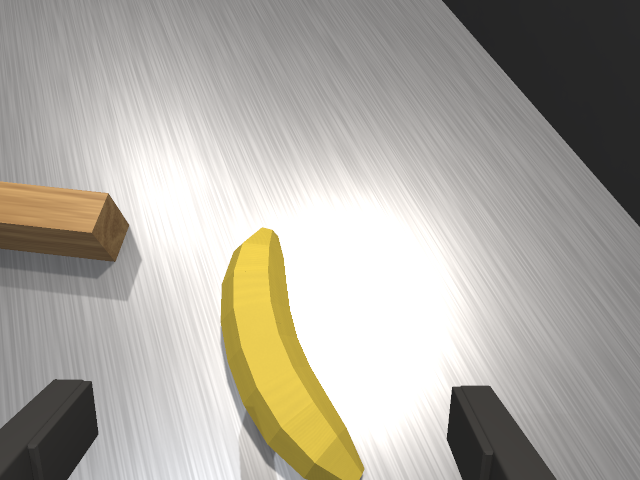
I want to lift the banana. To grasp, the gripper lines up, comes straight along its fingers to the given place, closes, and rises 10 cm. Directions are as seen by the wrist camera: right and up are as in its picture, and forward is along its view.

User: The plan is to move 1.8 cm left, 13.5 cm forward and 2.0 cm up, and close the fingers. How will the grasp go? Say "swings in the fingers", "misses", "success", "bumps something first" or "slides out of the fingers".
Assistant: success

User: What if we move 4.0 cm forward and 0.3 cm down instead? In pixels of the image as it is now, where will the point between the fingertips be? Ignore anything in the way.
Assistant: (285, 373)

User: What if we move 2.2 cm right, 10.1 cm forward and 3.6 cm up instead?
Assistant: (344, 248)
